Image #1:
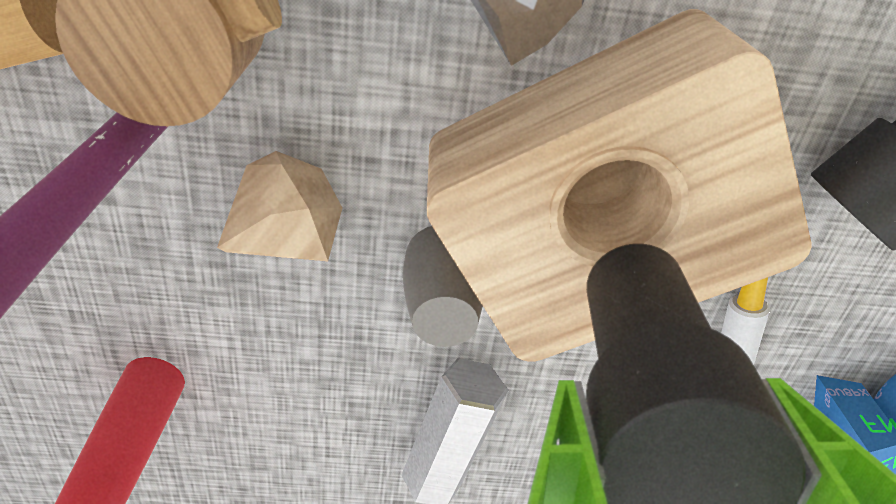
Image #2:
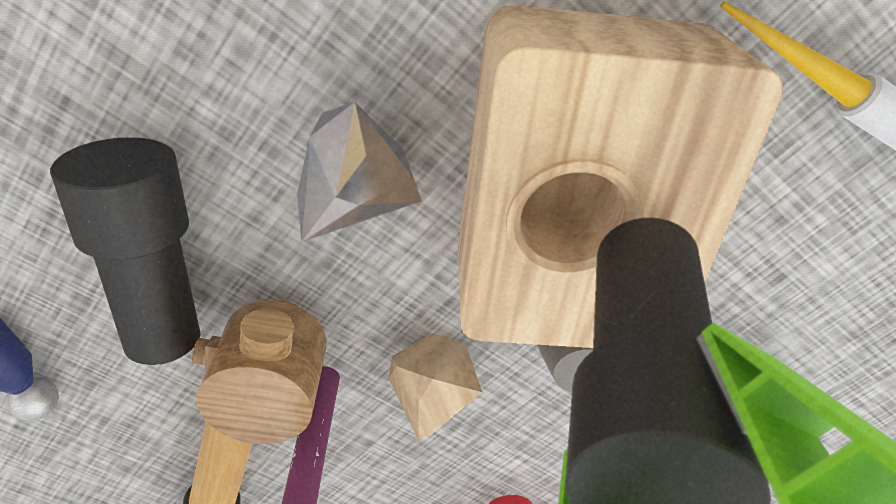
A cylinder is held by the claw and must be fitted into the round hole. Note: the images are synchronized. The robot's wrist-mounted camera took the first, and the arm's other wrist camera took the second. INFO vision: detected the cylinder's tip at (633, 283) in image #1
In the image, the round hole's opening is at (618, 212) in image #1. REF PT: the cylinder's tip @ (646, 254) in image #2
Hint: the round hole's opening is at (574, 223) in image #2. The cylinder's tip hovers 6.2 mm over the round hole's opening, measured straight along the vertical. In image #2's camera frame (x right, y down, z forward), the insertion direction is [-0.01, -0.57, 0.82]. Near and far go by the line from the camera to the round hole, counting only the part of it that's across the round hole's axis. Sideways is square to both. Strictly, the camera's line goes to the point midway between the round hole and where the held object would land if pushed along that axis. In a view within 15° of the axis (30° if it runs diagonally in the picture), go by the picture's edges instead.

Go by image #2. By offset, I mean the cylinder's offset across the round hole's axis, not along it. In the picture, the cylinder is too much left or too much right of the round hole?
Too much right
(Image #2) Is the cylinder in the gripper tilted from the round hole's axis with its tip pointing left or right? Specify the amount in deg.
12° right
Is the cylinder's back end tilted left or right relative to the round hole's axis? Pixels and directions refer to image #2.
Left
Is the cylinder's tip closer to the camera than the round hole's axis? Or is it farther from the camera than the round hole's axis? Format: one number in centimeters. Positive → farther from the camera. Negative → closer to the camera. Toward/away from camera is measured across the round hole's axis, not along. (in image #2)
1.23
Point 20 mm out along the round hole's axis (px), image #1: (640, 259)
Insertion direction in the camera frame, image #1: [-0.01, -0.57, 0.82]
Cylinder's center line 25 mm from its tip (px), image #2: (651, 320)
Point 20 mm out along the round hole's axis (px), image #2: (590, 271)
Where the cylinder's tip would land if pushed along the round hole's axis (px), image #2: (639, 240)
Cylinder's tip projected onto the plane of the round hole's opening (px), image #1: (627, 268)
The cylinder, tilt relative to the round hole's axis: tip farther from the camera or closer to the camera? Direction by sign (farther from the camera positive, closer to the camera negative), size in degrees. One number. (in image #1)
13
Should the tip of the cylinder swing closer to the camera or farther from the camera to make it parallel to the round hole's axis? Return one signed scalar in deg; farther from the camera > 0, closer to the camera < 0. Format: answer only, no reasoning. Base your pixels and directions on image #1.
-13
